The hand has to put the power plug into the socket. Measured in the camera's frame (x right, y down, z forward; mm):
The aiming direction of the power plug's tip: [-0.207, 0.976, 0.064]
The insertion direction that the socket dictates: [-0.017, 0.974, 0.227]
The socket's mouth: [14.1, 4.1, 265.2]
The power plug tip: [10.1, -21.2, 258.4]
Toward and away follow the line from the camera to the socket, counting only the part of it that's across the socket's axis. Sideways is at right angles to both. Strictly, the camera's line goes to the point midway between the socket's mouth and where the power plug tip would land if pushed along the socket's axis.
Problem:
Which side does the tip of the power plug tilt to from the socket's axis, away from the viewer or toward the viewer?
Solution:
toward
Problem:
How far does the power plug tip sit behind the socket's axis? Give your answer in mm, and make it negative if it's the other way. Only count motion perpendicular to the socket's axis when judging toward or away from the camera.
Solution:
-1
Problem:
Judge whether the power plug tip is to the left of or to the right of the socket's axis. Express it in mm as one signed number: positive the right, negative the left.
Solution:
-4
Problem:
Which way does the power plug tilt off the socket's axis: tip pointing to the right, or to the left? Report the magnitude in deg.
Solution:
10° left
